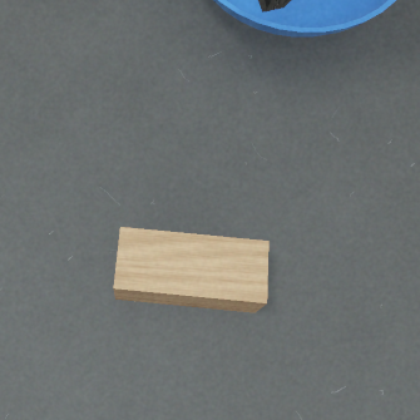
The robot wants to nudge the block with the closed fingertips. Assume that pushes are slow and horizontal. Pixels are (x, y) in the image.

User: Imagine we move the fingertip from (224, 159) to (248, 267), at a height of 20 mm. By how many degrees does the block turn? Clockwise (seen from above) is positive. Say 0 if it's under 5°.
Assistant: 28
